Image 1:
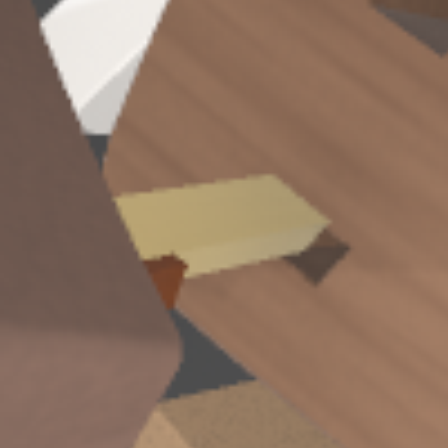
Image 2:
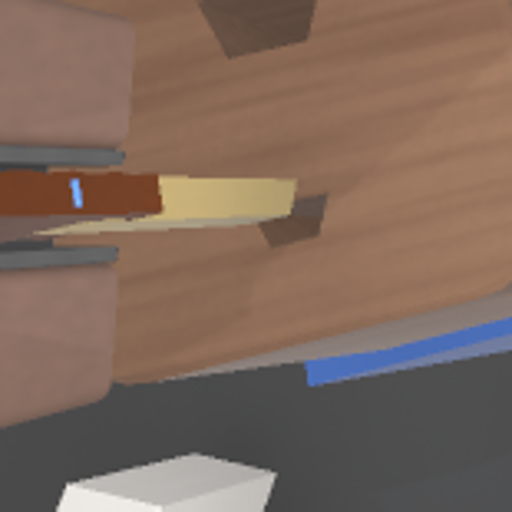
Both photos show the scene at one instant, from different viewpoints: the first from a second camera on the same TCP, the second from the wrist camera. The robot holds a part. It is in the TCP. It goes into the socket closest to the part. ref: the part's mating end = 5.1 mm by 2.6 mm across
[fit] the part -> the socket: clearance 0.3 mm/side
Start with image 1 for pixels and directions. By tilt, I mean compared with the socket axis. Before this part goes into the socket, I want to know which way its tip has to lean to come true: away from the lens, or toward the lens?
Away from the lens

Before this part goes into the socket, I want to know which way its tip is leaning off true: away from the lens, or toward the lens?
Toward the lens

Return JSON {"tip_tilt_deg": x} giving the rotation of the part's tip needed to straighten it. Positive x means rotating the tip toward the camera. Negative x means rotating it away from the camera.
{"tip_tilt_deg": -3}

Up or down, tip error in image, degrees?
Up 4°

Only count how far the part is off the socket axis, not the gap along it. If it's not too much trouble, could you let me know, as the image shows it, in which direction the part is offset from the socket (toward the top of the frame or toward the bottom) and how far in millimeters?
Toward the top of the frame, 1.7 mm
